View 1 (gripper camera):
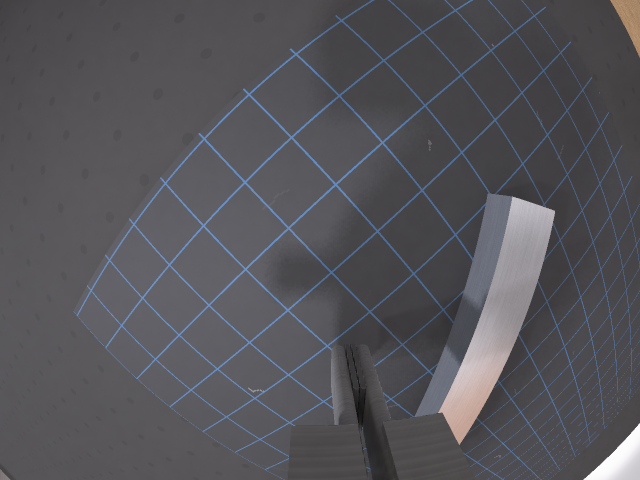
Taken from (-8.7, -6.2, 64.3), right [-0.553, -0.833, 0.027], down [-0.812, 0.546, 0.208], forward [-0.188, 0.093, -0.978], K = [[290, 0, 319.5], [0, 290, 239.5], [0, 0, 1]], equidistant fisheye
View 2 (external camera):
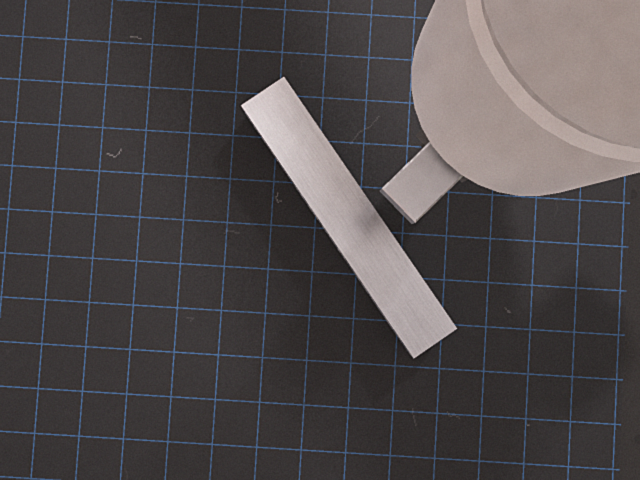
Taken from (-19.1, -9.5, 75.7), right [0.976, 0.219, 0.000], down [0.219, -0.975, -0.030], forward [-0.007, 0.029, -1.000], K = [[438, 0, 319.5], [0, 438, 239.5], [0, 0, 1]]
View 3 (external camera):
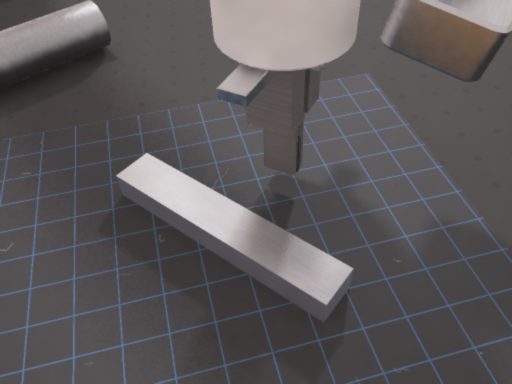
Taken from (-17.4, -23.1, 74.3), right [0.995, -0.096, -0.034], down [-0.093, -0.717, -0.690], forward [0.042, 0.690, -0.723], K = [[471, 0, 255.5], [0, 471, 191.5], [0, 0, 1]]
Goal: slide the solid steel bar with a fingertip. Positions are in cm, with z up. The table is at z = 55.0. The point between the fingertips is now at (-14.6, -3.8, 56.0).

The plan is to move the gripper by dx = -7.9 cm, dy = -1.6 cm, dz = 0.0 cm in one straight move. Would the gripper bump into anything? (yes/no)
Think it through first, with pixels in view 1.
Path of the gripper's tip: (348, 365) to (456, 440)
Height above the table: 1.0 cm to 1.0 cm
After 4.2 cm, a finger hits the solid steel bar at (428, 431).
Answer: yes
